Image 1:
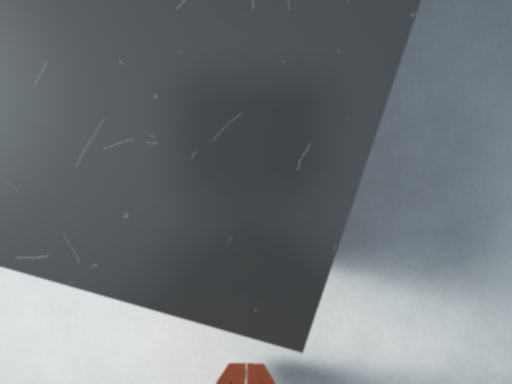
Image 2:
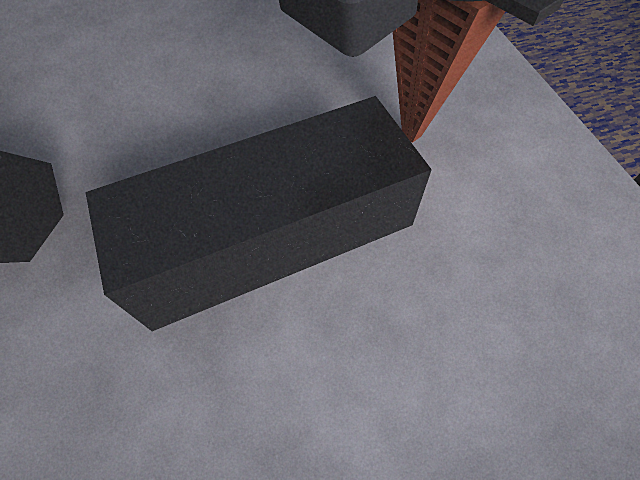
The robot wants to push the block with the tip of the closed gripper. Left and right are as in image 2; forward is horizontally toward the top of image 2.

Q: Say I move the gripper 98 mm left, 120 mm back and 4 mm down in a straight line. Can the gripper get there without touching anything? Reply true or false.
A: false
